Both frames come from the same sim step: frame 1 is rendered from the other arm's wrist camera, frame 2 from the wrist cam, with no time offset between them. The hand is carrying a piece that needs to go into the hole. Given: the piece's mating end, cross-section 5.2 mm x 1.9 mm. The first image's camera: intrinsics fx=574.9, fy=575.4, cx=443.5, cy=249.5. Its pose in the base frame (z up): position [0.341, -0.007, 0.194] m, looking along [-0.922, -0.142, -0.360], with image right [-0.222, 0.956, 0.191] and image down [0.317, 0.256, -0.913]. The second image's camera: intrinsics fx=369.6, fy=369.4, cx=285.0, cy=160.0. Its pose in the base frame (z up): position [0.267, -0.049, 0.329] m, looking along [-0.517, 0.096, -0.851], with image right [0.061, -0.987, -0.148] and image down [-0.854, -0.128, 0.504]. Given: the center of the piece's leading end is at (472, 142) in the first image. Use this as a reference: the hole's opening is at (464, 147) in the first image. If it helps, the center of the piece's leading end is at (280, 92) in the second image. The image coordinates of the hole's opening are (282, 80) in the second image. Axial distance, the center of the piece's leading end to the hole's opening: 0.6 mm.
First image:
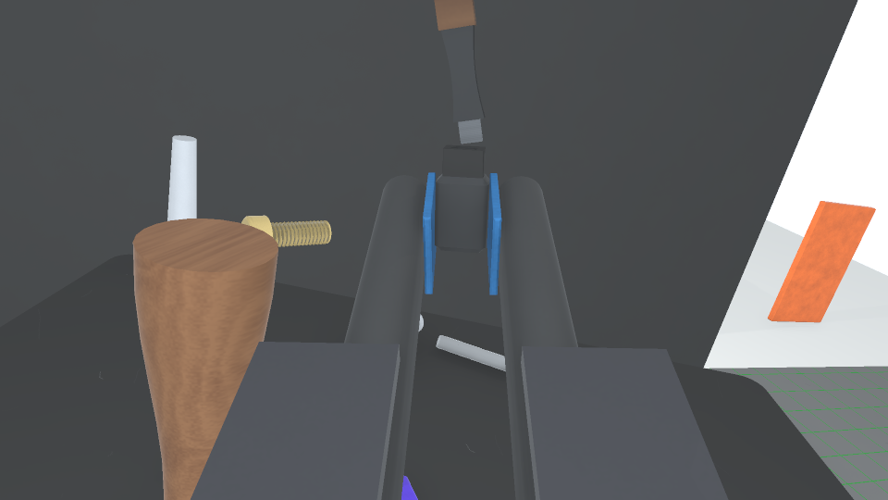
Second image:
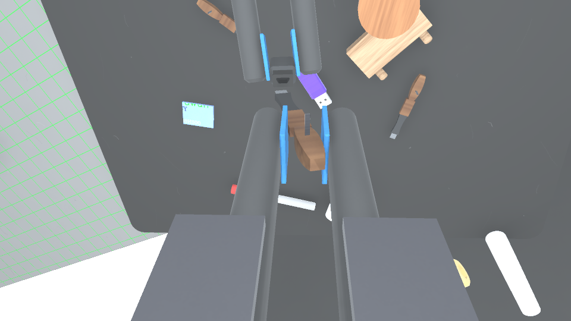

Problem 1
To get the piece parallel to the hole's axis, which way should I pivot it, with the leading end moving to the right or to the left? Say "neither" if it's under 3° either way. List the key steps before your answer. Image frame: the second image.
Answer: Leading end at (280, 92)
50 mm back along its center line: (306, 143)
If it were straight, that would be at (281, 145)
The difference has a component of 25.1 px to the right
At about 2.91 px/mm, that's 25.1 / 2.91 = 8.6 mm
Its tail end leans asin(8.6 / 50) = 10° that way, so its leading end points to the left
Answer: right
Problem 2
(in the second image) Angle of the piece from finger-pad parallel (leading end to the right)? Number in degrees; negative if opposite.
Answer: -14
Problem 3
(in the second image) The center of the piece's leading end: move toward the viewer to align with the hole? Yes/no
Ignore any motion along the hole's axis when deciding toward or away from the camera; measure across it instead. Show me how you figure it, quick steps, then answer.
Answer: The second image: leading end at (280, 92), hole at (282, 80)
The first image: leading end at (472, 142), hole at (464, 147)
Let g be the gap along the axis, d the offset away from the second image's camera, and s the offset to the right in the second image
s ≈ -1.2 mm
In the second image it looks 5.1 mm out along the axis: 0.33 g + 0.94 d + 0.01 s = 5.1
In the first image it looks 1.4 mm out along the axis: 0.99 g + 0.15 d + 0.02 s = 1.4
Solving: g = 0.6 mm, d = 5.2 mm
Answer: yes
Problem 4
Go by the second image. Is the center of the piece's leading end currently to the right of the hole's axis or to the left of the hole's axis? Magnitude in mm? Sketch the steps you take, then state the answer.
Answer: Leading end at (280, 92), hole at (282, 80)
Gap along the axis ≈ 0.6 mm
Pushed straight in, it lands at (280, 91)
Its miss has a component of 2.6 px to the left
Scale that way ≈ 2.2 px/mm
Offset = 2.6 / 2.2 = 1.2 mm
Answer: 1.2 mm left
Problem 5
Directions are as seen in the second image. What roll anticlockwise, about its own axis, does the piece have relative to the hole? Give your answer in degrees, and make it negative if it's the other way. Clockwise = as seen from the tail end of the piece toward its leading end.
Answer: 0
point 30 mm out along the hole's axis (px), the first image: (470, 4)
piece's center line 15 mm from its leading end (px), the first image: (463, 76)
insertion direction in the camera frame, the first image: [-0.03, 0.94, 0.33]
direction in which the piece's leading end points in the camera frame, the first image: [0.14, 0.94, 0.30]
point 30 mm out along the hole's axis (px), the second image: (284, 107)
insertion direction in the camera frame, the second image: [-0.02, -0.52, 0.85]
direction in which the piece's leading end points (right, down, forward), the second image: [-0.19, -0.51, 0.84]
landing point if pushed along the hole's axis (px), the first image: (472, 144)
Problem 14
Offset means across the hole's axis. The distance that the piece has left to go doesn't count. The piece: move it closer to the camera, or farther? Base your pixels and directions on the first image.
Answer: Closer
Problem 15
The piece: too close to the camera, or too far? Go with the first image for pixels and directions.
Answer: Too far
